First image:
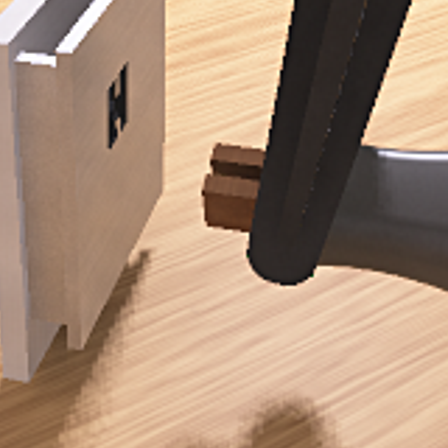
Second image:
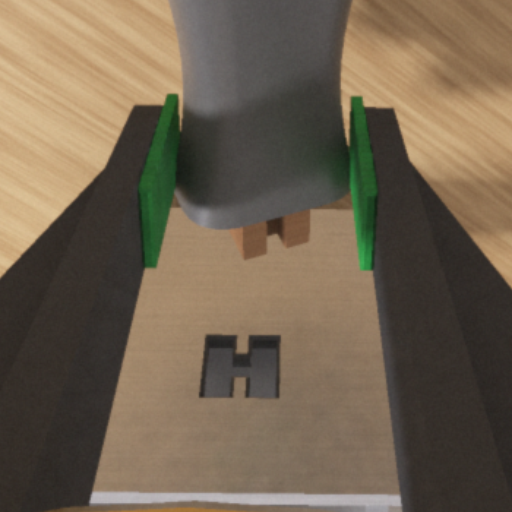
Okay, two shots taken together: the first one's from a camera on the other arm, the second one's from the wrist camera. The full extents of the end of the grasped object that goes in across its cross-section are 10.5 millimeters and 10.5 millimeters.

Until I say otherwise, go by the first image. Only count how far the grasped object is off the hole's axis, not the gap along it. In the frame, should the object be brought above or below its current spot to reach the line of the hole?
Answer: Above
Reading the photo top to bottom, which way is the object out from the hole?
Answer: Toward the bottom
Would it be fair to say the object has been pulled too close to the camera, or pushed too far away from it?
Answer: pushed
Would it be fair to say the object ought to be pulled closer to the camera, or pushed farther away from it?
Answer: pulled
